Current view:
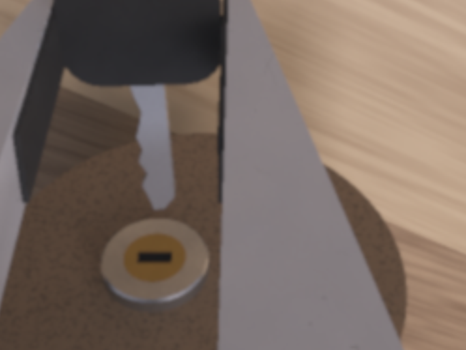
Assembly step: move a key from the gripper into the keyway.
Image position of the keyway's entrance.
[154, 257]
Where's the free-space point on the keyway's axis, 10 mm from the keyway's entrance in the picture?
[152, 219]
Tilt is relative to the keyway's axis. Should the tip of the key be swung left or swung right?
It should be swung left.
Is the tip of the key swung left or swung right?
It's swung right.
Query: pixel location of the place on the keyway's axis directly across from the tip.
[151, 206]
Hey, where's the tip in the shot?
[159, 204]
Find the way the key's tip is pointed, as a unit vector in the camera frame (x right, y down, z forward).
[0.04, 0.87, 0.49]
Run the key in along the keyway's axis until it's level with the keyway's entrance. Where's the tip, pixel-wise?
[162, 255]
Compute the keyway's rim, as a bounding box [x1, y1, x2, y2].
[136, 251, 172, 262]
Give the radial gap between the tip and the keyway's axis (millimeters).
1.6 mm
